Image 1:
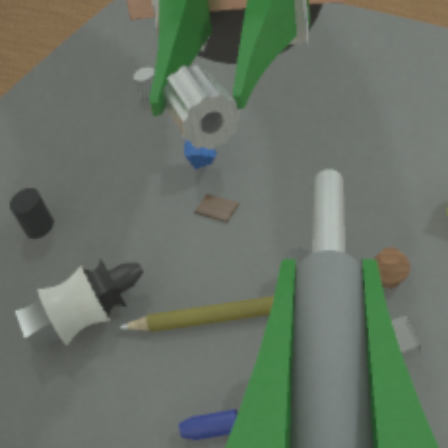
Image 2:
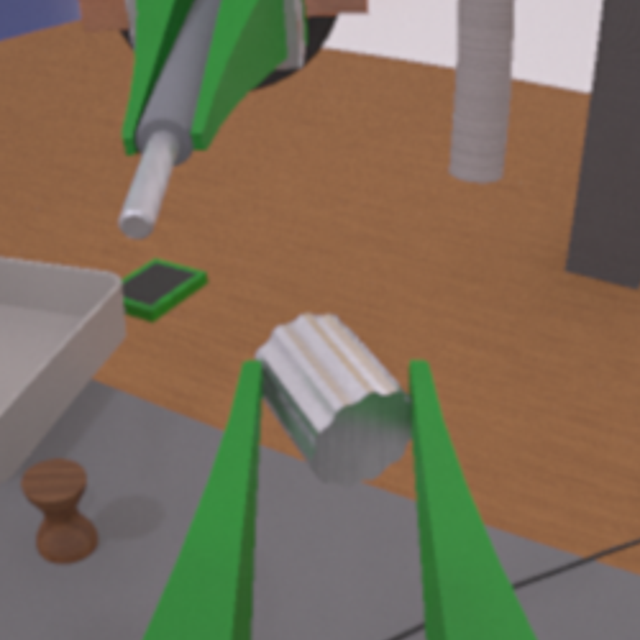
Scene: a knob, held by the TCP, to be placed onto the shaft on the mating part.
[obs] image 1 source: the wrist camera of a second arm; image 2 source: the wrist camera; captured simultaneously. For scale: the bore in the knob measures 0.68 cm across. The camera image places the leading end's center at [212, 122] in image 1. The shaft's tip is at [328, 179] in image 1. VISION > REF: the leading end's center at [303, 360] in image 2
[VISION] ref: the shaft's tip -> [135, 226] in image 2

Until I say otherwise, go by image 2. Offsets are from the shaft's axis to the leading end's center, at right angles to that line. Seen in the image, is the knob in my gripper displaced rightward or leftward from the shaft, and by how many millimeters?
Rightward, 32 mm

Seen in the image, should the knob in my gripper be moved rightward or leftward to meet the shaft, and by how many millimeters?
Leftward, 32 mm

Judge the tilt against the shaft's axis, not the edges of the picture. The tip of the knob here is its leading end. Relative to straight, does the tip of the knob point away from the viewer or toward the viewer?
away

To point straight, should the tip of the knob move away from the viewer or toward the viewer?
toward

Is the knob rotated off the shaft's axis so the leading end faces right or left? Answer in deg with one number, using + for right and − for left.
-26

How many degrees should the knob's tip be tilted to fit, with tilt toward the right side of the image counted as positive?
26°

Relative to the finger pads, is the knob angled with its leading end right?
no
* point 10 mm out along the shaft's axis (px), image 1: [328, 155]
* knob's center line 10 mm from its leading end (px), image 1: [200, 105]
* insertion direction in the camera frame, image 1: [0.07, 0.64, -0.77]
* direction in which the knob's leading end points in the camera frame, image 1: [0.53, 0.59, -0.61]
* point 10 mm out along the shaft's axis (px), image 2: [124, 259]
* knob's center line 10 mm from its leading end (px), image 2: [333, 398]
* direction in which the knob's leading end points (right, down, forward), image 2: [-0.52, -0.51, 0.69]
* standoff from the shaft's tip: 33 mm
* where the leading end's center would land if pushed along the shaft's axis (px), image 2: [310, 236]
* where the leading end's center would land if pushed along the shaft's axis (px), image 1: [192, 194]
